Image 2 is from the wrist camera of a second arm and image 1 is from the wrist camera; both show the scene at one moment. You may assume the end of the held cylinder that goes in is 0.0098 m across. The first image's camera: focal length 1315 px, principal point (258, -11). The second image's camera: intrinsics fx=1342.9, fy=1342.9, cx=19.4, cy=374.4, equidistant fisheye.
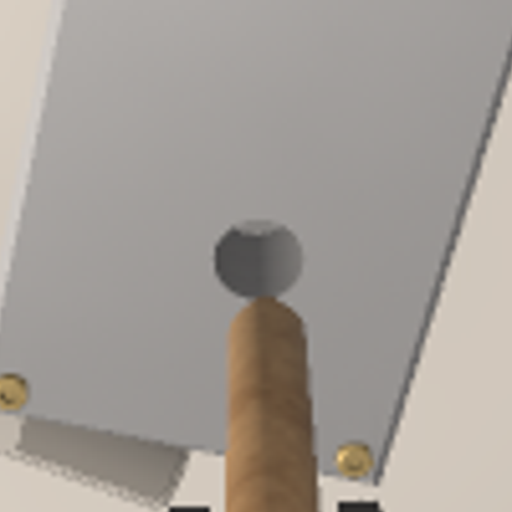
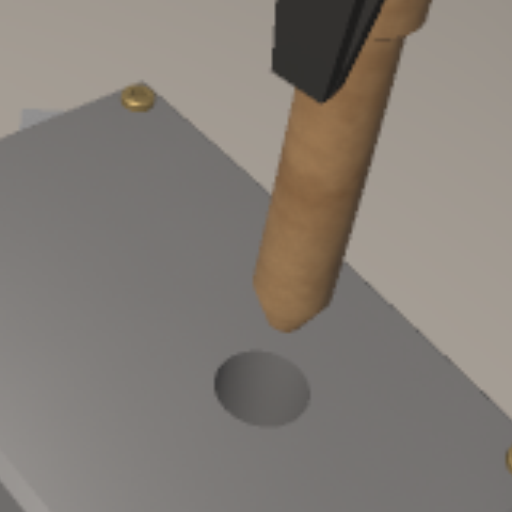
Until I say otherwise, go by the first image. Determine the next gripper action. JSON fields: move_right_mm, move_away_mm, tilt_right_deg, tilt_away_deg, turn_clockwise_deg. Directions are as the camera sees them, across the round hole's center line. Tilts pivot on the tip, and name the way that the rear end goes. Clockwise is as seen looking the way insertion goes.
{"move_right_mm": -0.8, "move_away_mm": -0.1, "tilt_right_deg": 0, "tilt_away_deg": 0, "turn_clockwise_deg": 0}
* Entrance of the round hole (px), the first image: (258, 260)
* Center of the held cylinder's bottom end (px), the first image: (266, 310)
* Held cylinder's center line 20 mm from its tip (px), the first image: (269, 403)
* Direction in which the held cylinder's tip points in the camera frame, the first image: [-0.01, -0.30, 0.95]
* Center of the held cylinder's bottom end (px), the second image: (284, 318)
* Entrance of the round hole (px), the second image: (262, 388)
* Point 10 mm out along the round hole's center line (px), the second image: (276, 337)
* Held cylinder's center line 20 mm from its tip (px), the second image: (315, 198)
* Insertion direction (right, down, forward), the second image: [-0.03, 0.63, 0.77]
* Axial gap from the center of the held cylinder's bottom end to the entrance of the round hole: 12.9 mm
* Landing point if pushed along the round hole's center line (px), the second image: (266, 385)
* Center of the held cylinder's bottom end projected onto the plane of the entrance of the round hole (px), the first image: (264, 261)
